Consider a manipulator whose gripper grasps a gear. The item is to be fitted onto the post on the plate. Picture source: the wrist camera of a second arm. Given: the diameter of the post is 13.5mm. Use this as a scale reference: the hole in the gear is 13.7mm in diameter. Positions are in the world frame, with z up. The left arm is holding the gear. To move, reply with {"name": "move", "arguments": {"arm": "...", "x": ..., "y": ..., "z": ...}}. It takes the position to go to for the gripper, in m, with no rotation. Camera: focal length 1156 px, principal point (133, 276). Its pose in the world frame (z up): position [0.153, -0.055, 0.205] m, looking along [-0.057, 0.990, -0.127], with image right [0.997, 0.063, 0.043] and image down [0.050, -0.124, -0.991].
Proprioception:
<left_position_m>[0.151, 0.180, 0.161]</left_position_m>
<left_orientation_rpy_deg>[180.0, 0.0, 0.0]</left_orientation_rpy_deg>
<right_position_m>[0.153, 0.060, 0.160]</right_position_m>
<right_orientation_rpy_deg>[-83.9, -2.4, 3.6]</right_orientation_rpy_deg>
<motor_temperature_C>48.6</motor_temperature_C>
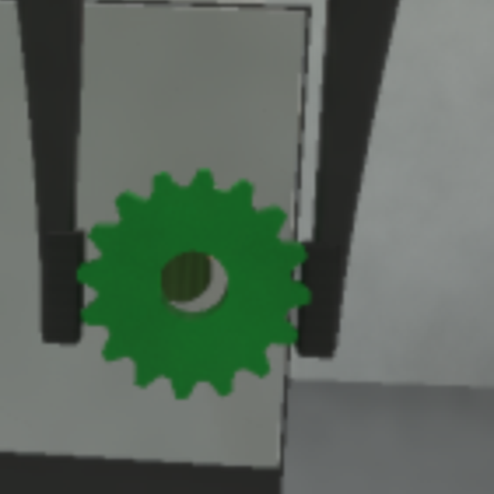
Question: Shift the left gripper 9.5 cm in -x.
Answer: {"name": "move", "arguments": {"arm": "left", "x": 0.056, "y": 0.180, "z": 0.161}}
